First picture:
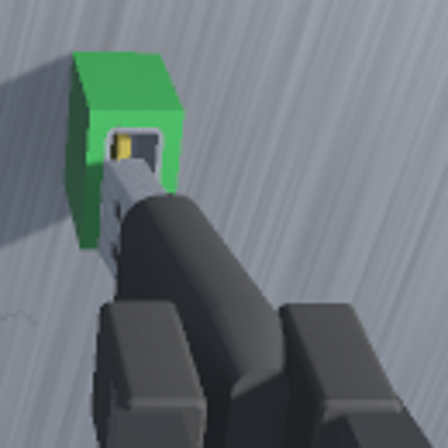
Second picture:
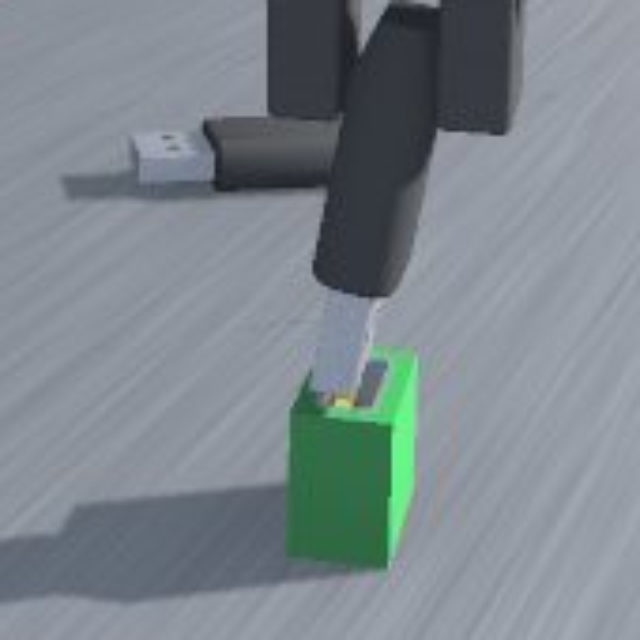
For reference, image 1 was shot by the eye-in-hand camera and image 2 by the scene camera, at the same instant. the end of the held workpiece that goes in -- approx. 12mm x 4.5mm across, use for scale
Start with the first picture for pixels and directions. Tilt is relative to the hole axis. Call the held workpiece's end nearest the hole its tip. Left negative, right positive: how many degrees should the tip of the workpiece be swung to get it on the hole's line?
9°
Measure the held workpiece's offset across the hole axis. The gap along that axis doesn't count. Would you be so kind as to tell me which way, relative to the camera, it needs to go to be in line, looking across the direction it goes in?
Toward the camera
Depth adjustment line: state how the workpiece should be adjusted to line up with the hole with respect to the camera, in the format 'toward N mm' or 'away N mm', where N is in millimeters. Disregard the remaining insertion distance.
toward 1.5 mm
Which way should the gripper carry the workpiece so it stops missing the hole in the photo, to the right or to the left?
It should carry it to the right.
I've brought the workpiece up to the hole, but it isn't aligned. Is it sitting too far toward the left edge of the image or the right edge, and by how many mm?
The left edge, 2.0 mm
